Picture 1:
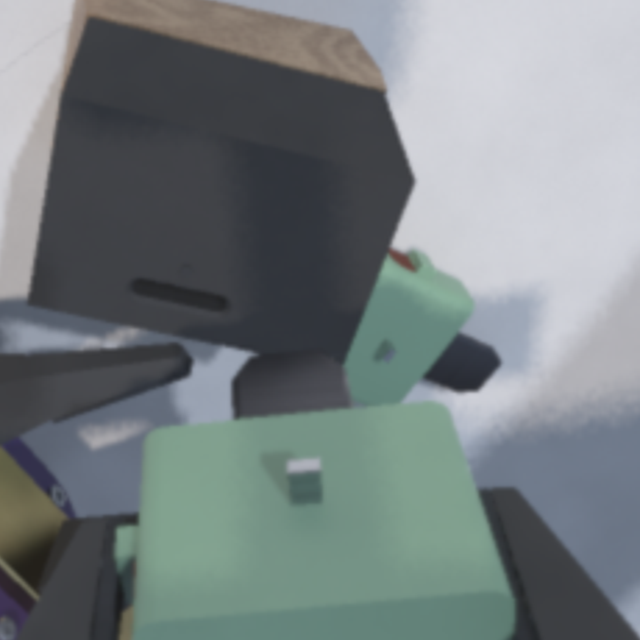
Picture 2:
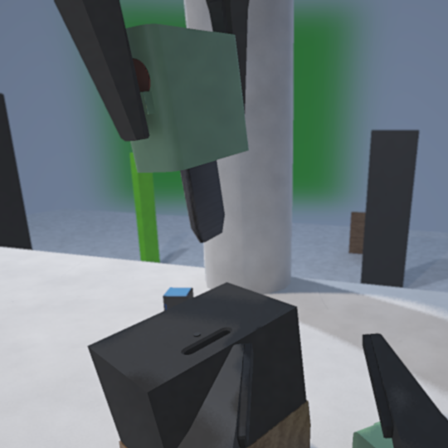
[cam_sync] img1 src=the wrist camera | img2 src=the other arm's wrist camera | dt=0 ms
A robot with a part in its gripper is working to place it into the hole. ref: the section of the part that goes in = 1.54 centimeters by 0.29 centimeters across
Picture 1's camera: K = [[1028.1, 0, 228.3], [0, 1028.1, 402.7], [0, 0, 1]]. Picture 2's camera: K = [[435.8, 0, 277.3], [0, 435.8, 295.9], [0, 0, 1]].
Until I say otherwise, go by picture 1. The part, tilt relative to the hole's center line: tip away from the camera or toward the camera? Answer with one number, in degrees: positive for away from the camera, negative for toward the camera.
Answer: 0

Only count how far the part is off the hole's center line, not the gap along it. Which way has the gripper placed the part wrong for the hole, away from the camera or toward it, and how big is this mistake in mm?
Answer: Toward the camera, 5.3 mm.

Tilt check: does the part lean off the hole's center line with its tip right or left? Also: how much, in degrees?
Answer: 1 degree left

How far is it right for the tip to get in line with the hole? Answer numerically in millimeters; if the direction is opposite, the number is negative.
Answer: -15.5

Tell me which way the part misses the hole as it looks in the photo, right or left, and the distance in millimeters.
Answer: Right, 15.5 millimeters

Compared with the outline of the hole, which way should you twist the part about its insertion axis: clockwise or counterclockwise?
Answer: Twist it clockwise.

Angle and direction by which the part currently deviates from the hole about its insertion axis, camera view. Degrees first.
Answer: 20° counterclockwise
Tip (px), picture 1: [285, 357]
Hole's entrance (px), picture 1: [179, 297]
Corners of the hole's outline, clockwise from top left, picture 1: [133, 279], [228, 299], [223, 316], [129, 295]
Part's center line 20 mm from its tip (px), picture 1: [297, 451]
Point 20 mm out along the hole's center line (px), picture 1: [174, 370]
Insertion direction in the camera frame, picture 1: [0.00, -0.60, 0.80]
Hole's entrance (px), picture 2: [207, 340]
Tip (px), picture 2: [211, 237]
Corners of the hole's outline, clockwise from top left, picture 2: [181, 350], [225, 327], [231, 330], [188, 354]
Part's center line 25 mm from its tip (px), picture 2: [196, 146]
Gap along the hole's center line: 24.9 mm
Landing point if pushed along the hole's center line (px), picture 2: [225, 312]
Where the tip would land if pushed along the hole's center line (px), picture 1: [277, 267]

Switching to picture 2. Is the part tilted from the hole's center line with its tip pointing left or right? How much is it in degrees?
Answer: 1 degree left
